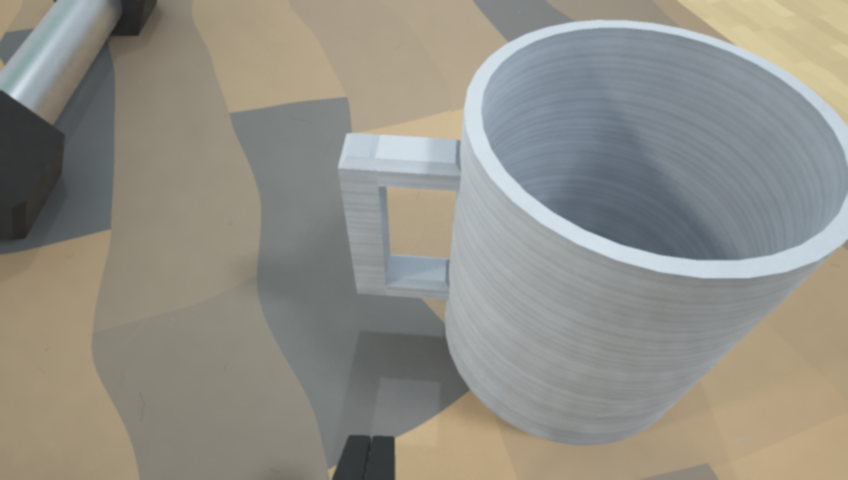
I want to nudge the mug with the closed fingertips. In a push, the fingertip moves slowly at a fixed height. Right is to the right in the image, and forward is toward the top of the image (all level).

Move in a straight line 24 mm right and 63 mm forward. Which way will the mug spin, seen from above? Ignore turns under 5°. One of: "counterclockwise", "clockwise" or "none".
clockwise

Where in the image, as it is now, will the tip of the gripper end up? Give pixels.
(469, 239)

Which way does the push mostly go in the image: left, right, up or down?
up

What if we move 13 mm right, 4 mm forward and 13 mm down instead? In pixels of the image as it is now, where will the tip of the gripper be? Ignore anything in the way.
(429, 469)

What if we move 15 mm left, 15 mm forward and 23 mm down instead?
(322, 434)
